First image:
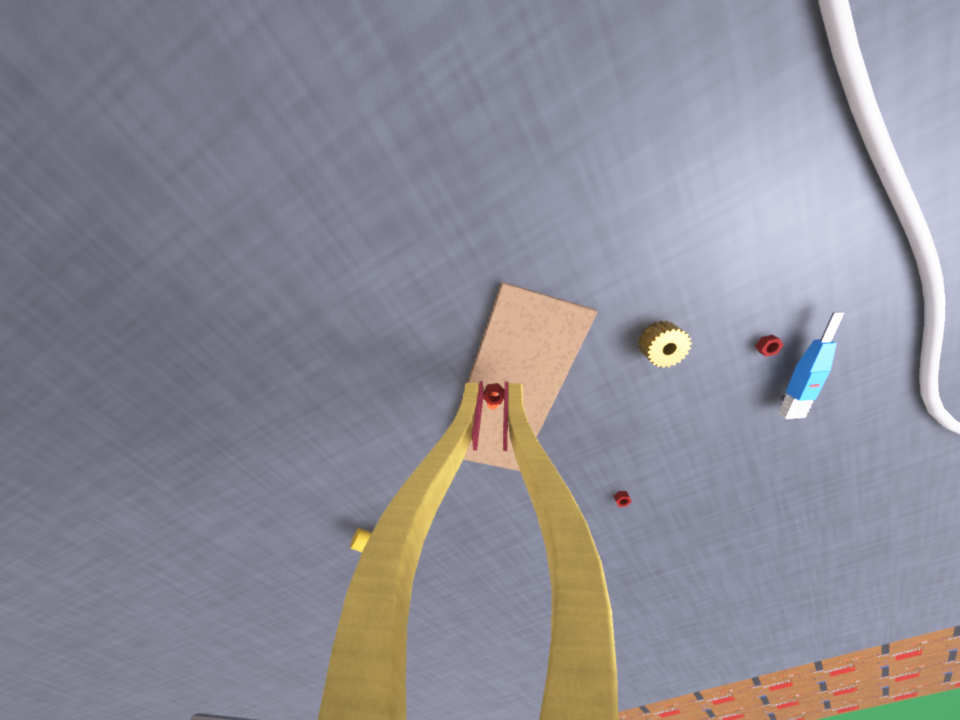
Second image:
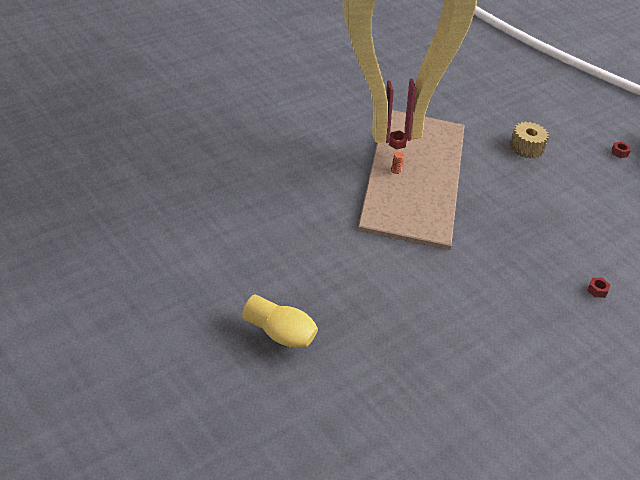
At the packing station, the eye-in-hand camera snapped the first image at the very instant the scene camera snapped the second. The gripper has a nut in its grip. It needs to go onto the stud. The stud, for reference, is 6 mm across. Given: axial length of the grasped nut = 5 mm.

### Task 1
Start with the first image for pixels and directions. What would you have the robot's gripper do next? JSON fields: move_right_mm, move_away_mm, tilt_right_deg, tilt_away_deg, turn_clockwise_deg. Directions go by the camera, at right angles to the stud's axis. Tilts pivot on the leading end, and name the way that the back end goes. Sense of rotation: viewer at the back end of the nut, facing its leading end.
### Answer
{"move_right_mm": -1.6, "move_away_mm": 9.0, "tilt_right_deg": 7, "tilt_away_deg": -3, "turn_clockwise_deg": 0}
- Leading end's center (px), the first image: (494, 391)
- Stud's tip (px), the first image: (492, 405)
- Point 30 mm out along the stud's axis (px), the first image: (497, 445)
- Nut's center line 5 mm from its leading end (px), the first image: (493, 397)
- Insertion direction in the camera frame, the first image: [-0.03, -0.47, 0.88]
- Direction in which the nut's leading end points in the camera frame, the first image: [0.08, -0.52, 0.85]
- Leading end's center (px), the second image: (397, 143)
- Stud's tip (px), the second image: (399, 154)
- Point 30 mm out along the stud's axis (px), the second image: (409, 110)
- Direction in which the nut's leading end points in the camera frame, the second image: [-0.01, 0.68, 0.74]
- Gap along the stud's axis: 0.0008 m
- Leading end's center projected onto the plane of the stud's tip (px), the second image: (397, 144)
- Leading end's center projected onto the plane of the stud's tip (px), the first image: (494, 390)
